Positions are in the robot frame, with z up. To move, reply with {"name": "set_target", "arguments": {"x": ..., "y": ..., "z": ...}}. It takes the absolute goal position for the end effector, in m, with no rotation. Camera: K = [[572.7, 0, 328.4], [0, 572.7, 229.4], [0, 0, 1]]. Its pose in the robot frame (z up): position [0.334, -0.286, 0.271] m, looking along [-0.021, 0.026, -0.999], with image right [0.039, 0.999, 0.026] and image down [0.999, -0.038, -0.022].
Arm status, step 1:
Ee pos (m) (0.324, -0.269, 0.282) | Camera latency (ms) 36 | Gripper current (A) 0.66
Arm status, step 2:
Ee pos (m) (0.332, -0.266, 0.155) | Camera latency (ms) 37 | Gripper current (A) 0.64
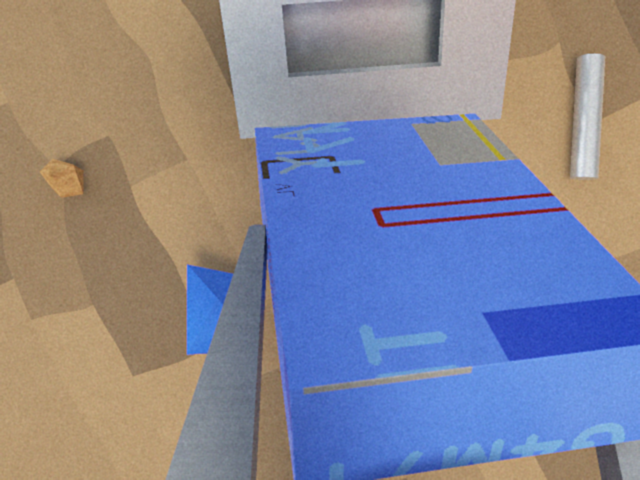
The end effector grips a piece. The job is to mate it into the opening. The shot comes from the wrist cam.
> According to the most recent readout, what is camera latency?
37 ms
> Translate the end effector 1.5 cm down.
{"name": "set_target", "arguments": {"x": 0.332, "y": -0.266, "z": 0.140}}
